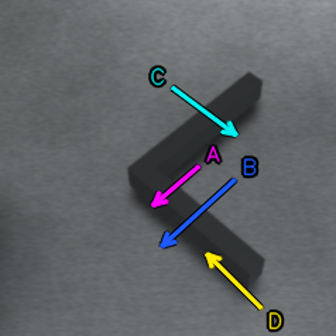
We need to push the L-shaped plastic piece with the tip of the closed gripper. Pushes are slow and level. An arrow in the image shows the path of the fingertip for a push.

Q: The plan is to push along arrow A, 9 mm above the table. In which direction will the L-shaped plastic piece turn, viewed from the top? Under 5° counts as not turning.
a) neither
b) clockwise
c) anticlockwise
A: a
